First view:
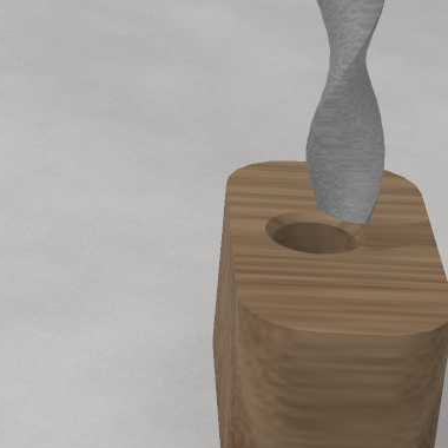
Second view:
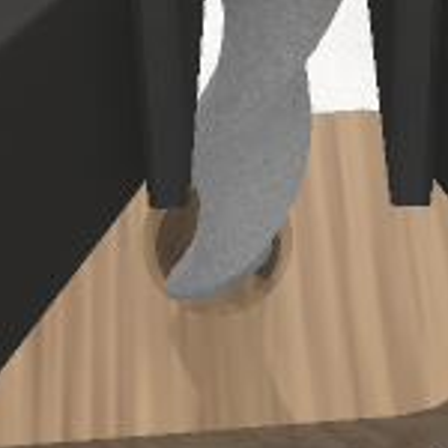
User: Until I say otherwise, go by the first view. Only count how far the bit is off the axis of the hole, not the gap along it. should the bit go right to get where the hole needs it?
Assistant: no

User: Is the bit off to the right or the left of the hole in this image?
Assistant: The right

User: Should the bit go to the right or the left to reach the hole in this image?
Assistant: The left

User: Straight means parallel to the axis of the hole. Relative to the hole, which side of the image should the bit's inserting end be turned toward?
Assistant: Left

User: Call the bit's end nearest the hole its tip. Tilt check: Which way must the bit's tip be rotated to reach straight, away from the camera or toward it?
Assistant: The tip must be rotated 7° away from the camera.
